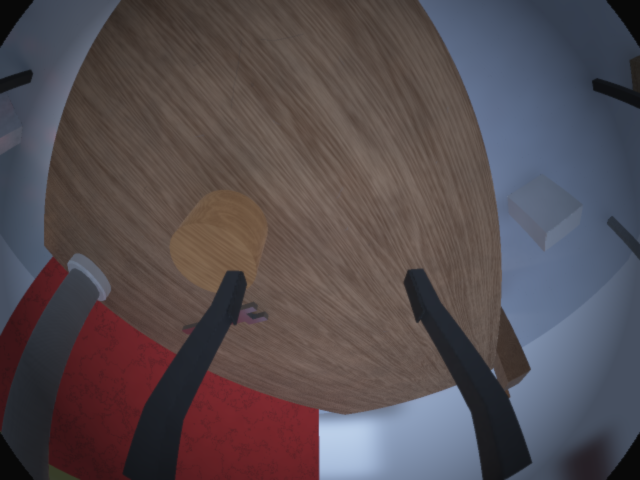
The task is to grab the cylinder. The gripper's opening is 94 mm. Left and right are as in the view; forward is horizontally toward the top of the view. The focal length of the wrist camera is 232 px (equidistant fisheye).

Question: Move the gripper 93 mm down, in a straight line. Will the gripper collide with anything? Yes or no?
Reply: Yes

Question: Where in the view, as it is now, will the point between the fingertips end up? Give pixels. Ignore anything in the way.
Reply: (323, 200)
